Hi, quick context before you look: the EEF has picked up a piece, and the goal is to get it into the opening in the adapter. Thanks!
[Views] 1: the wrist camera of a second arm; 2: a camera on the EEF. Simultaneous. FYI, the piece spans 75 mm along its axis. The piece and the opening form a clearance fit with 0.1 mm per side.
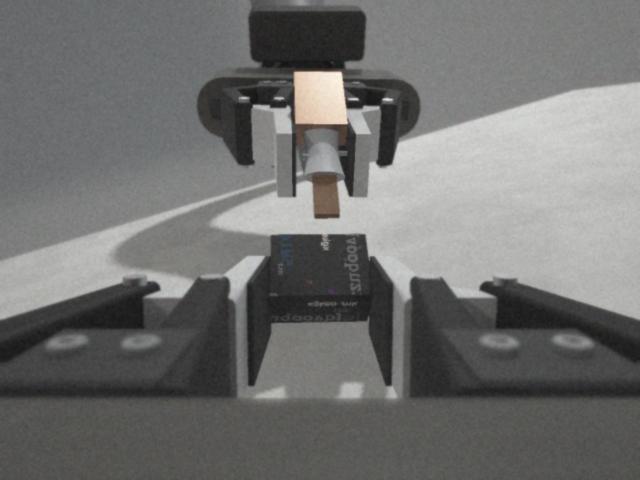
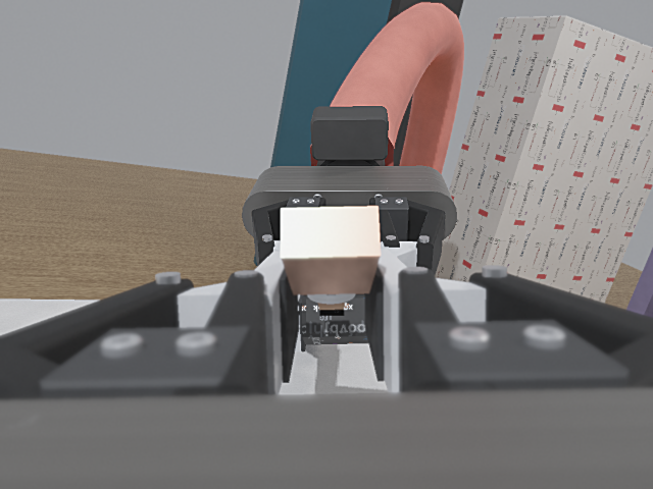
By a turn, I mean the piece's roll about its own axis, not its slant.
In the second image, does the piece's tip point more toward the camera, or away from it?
Away
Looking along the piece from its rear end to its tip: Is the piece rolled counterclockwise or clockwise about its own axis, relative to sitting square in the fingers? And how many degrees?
0°
